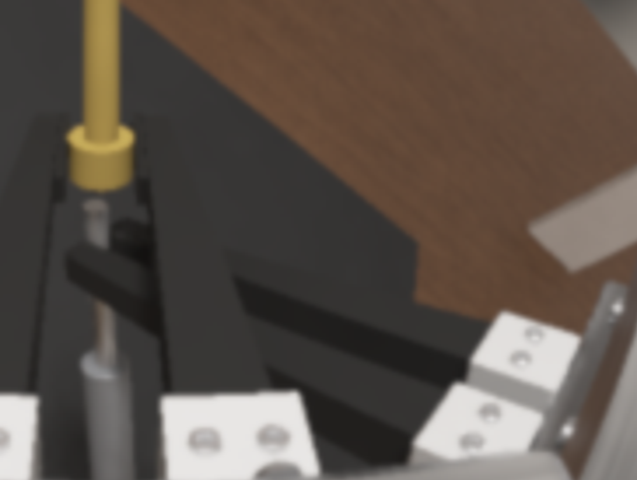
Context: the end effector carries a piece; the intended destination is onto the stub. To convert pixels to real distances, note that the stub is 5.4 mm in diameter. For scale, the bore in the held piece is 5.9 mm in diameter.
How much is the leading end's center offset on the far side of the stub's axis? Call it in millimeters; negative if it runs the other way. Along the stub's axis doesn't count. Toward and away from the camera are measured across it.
-1.4
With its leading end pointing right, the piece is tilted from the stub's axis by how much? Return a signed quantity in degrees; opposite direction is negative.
-3
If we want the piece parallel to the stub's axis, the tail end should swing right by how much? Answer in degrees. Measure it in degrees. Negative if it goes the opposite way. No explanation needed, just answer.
-3
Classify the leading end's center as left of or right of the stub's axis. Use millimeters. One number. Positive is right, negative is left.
1.8
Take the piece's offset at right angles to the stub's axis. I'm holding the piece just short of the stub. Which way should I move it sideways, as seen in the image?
Left.
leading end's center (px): [100, 175]
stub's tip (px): [94, 205]
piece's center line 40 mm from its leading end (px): [101, 1]
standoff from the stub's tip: 8.4 mm
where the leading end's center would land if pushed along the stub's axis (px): [102, 208]
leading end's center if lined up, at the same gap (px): [92, 172]
